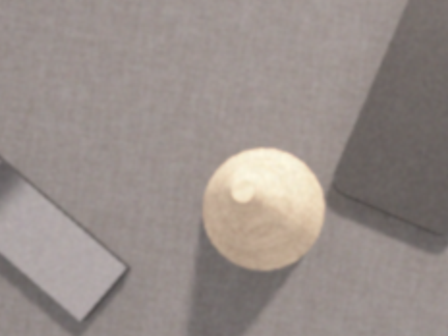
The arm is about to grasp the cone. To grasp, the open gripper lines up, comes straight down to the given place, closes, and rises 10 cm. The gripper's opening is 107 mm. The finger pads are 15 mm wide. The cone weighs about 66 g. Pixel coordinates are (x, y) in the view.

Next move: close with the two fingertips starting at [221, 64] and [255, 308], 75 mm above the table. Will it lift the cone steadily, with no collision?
Yes.
